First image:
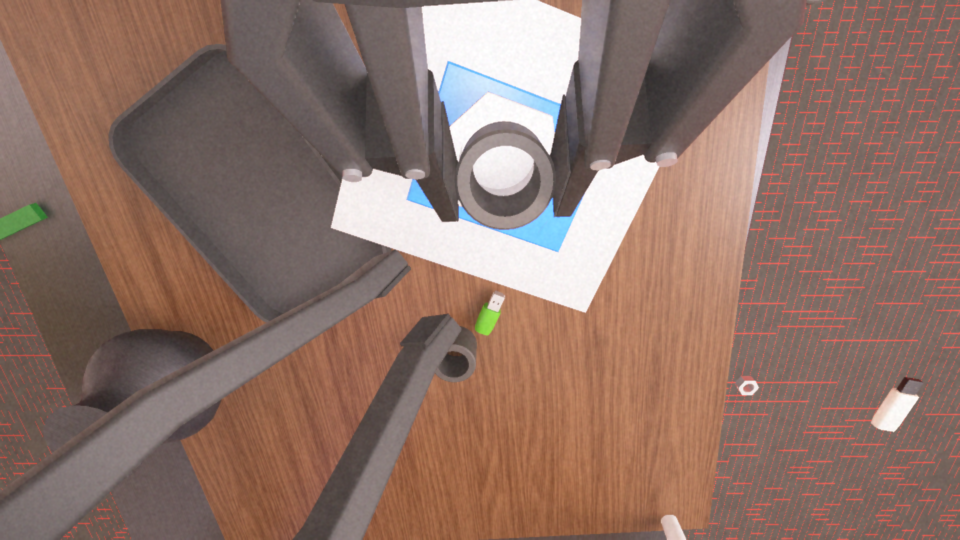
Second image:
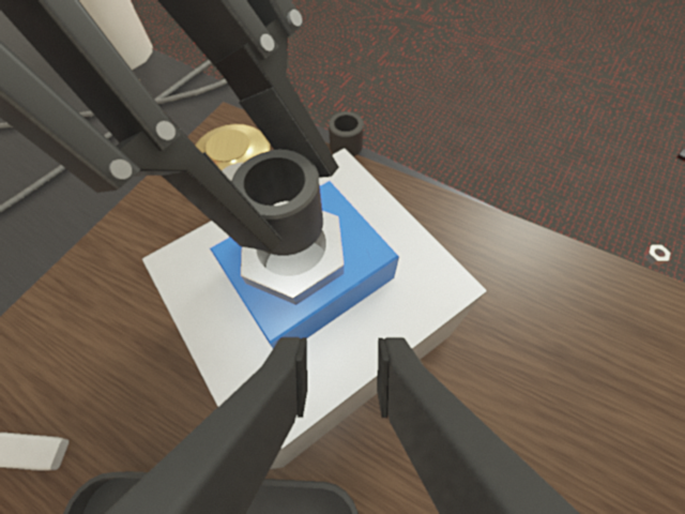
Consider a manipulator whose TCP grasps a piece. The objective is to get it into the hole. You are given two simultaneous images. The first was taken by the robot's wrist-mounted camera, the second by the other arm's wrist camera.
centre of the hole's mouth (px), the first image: (499, 161)
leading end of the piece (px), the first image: (503, 166)
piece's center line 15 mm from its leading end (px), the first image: (504, 174)
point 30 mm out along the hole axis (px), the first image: (501, 176)
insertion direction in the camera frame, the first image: [0.02, -0.39, 0.92]
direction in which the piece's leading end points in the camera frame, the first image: [0.03, -0.40, 0.92]
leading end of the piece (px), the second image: (286, 222)
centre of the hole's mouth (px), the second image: (291, 244)
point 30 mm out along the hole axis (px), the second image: (280, 204)
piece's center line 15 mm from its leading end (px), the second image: (280, 201)
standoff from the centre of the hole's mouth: 15 mm
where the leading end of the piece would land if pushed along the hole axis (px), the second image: (291, 241)
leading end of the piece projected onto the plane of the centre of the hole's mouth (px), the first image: (502, 159)

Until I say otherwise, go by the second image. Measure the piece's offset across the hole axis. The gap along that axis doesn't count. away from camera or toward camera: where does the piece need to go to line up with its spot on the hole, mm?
toward camera, 1 mm

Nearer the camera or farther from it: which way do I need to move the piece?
Nearer the camera.

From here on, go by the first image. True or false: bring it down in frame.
True

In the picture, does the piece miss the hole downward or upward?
It misses upward in the picture.

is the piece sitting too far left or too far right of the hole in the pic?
too far right

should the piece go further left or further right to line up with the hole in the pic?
further left
